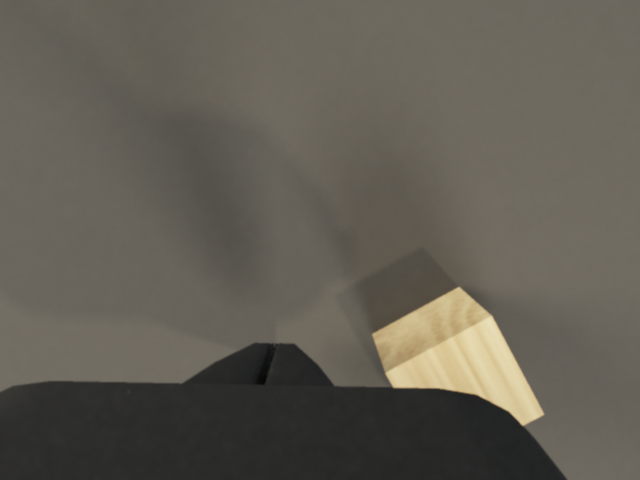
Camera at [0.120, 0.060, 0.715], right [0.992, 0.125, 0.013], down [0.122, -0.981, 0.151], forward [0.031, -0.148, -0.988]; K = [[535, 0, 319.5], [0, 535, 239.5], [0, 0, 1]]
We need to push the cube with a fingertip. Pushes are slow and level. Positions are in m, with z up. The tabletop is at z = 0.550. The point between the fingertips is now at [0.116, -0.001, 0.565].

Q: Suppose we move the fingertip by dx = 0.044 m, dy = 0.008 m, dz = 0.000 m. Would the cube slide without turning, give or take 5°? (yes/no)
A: no

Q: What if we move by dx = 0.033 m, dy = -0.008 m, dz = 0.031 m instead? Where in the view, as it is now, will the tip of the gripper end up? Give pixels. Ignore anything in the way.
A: [396, 463]

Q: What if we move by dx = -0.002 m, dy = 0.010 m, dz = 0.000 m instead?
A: [269, 333]
